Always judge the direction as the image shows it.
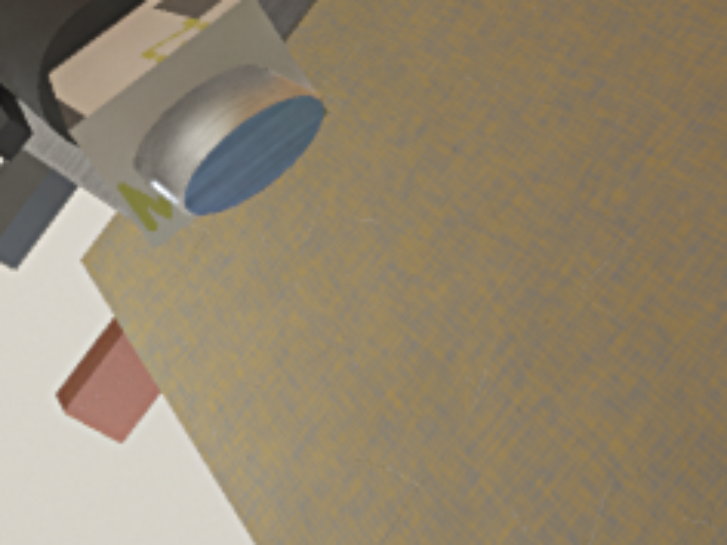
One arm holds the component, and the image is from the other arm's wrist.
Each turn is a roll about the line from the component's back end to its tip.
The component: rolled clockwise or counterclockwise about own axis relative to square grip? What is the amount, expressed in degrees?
Clockwise, 19 degrees
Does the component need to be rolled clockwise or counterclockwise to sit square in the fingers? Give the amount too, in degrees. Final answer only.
Counterclockwise, 19 degrees
